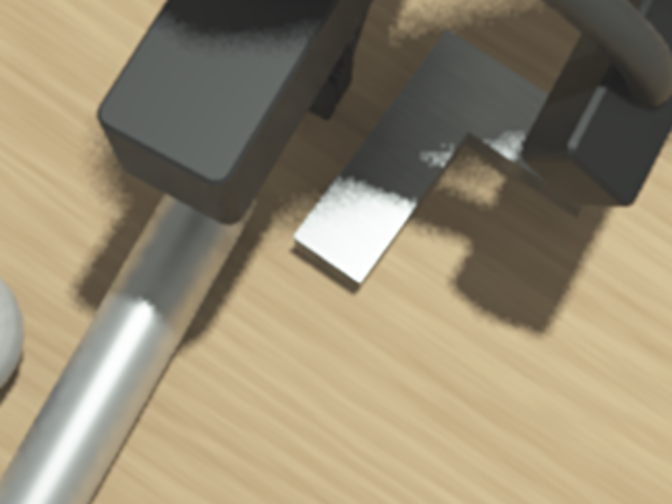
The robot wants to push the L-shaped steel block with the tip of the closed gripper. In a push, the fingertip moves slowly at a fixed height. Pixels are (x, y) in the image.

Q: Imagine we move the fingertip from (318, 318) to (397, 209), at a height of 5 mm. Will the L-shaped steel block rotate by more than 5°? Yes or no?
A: No
